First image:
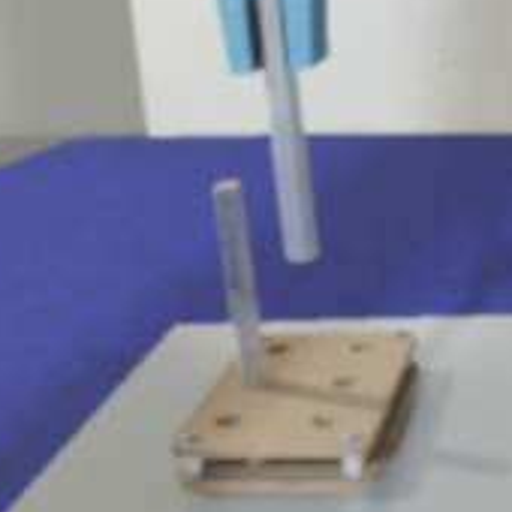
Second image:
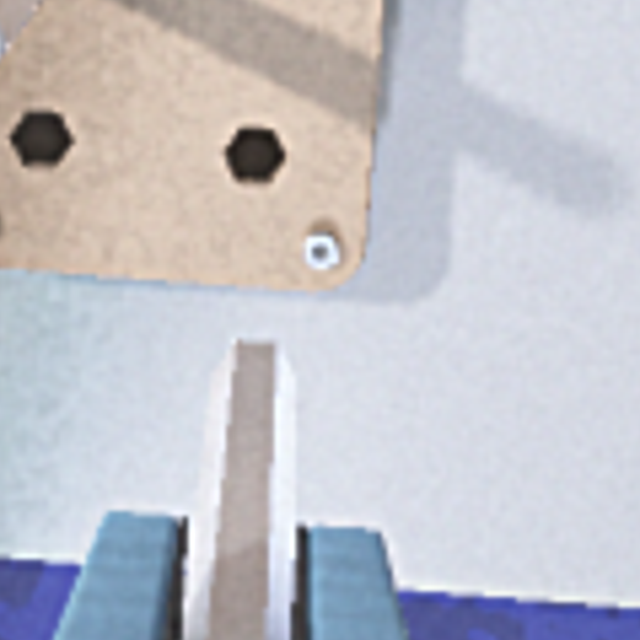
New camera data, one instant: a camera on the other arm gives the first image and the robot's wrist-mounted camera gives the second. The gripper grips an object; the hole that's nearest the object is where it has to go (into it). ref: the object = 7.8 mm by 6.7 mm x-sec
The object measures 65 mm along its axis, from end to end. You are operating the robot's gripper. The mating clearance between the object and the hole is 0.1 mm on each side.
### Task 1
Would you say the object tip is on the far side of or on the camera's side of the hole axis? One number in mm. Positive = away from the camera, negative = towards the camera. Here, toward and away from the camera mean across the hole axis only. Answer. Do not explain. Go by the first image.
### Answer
-7

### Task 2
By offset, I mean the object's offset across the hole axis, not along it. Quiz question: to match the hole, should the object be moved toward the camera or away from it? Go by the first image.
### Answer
Away from it

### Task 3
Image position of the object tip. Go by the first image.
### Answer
(302, 257)

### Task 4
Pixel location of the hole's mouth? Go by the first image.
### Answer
(324, 420)

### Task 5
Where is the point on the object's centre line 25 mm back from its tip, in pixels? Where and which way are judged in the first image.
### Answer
(289, 153)

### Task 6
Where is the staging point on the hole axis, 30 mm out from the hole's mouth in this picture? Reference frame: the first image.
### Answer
(310, 307)

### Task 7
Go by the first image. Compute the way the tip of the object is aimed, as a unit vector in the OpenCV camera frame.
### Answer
[0.07, 0.93, 0.37]

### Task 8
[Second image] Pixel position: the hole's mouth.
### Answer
(255, 156)

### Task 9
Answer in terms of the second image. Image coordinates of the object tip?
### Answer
(254, 375)

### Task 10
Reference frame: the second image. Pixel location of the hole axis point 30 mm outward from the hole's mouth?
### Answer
(247, 243)

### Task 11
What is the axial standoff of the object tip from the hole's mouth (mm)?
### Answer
45 mm

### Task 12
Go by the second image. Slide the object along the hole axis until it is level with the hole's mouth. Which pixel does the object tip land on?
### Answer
(263, 214)

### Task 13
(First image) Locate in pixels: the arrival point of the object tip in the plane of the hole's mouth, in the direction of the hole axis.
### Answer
(324, 431)
